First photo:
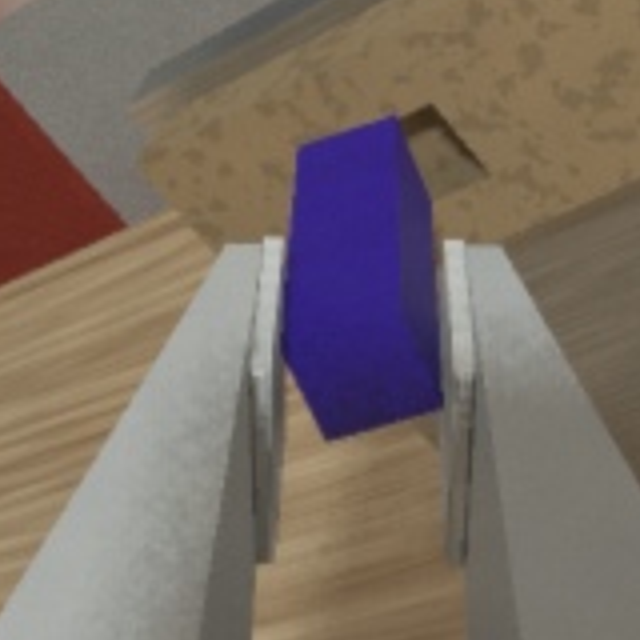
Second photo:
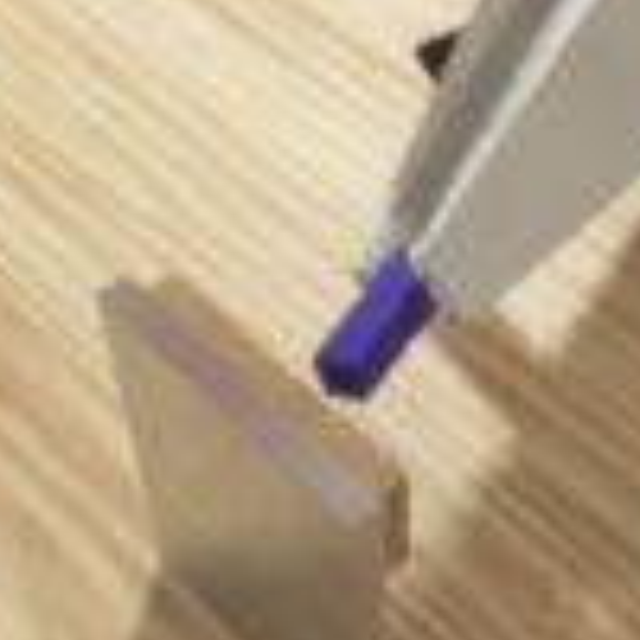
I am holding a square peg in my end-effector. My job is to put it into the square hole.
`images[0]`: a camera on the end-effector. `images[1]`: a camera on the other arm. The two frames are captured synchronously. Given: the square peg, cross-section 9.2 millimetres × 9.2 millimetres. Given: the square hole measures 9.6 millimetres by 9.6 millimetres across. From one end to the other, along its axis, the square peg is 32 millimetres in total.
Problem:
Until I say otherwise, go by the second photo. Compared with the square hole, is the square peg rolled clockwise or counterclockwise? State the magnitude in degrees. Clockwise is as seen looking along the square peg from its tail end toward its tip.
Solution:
16 degrees clockwise
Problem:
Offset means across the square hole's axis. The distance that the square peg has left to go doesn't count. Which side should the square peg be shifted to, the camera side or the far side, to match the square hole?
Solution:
The far side, 4.5 mm.
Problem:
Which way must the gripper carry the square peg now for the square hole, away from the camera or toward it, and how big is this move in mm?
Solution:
Away from the camera, 4.5 mm.
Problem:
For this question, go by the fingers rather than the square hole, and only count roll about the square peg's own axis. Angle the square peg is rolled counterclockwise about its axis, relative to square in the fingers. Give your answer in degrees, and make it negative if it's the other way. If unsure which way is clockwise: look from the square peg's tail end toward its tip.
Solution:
21
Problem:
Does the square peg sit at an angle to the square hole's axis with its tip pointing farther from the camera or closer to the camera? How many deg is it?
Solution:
10 degrees closer
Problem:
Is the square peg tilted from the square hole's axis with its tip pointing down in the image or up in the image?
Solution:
Down
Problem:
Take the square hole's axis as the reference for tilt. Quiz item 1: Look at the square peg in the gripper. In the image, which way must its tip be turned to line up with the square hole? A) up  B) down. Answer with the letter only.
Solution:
A
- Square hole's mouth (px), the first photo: [421, 158]
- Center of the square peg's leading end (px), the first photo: [364, 173]
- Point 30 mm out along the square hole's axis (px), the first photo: [338, 381]
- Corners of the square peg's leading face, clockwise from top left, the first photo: [297, 146], [395, 114], [431, 199], [335, 230]
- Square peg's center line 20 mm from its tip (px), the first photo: [363, 293]
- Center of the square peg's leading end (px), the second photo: [338, 380]
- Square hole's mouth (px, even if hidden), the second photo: [303, 425]
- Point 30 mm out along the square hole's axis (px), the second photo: [426, 337]
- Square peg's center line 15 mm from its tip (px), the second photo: [380, 325]
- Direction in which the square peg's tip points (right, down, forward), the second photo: [-0.52, 0.67, -0.53]
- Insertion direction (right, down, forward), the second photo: [-0.75, 0.53, -0.39]
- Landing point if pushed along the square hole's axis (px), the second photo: [301, 406]
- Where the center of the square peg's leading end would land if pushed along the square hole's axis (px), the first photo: [387, 118]
